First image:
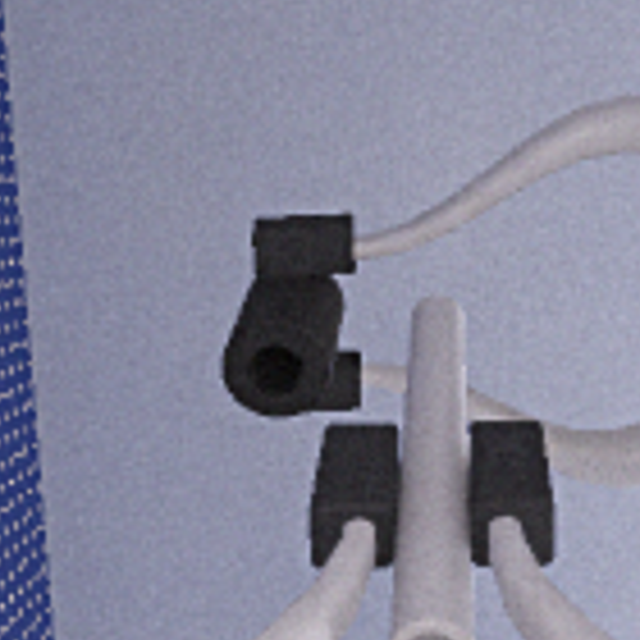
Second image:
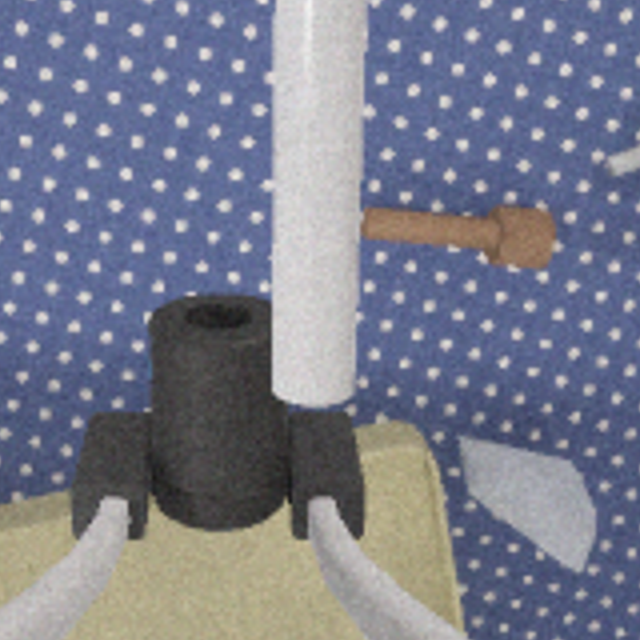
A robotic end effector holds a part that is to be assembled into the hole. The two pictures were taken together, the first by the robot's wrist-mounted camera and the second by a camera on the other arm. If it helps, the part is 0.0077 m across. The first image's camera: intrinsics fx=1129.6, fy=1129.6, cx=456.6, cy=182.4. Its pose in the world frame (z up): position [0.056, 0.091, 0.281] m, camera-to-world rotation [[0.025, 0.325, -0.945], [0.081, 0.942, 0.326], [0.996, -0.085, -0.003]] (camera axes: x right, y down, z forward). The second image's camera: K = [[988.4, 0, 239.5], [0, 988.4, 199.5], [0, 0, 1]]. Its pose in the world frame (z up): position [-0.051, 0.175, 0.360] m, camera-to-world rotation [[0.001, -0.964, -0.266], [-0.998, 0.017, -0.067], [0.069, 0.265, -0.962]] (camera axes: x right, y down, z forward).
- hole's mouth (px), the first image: [276, 370]
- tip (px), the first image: [437, 319]
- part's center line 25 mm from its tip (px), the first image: [435, 407]
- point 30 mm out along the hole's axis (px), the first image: [241, 486]
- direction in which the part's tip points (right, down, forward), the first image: [-0.01, -0.33, 0.95]
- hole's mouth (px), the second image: [219, 316]
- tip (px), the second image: [312, 387]
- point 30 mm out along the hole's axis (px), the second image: [217, 61]
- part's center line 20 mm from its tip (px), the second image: [317, 180]
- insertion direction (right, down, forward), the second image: [0.00, 0.97, 0.25]
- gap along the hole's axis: 2.3 mm
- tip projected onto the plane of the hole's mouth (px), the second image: [312, 410]
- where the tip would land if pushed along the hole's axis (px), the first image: [437, 312]
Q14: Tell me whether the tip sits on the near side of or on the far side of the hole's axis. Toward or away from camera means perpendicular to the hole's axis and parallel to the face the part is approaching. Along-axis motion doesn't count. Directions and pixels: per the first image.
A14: near side
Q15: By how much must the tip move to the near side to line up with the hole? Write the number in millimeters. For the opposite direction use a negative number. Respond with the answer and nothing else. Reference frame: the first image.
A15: -13.7
